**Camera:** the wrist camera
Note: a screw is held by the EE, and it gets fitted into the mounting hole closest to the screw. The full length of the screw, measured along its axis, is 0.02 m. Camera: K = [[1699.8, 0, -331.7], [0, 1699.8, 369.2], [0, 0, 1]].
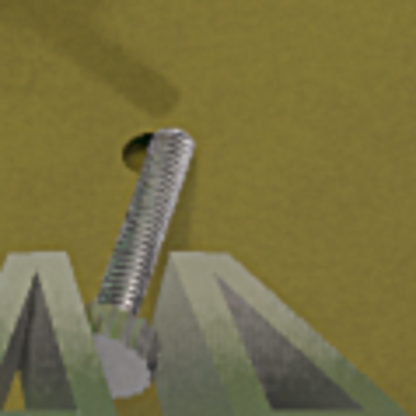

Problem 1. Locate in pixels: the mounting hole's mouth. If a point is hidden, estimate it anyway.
(151, 154)
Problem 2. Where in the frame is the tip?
(174, 140)
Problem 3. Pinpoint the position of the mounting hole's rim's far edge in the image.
(152, 175)
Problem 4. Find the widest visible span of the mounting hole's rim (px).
59 px
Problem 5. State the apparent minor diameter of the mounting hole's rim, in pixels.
43 px
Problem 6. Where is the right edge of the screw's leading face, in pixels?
(195, 143)
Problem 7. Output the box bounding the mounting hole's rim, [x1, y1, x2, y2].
[122, 132, 180, 175]
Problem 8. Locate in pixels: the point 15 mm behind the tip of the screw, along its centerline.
(118, 304)
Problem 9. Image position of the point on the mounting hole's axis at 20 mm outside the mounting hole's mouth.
(158, 355)
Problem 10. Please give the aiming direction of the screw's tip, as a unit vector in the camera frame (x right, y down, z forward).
[0.39, -0.79, 0.47]
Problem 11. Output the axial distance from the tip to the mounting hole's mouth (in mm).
2.4 mm
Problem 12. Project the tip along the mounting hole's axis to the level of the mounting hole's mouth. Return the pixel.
(172, 118)
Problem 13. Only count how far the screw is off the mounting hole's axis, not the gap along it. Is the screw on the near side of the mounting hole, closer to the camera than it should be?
Yes
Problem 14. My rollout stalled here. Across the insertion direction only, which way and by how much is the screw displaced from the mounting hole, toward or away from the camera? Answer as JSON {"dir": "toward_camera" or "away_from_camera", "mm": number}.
{"dir": "toward_camera", "mm": 3.3}
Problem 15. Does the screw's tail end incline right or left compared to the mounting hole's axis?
left
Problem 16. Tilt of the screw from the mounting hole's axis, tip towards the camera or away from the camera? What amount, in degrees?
towards, 6 degrees
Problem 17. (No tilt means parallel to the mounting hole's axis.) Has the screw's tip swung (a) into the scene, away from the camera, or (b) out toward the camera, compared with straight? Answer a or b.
b
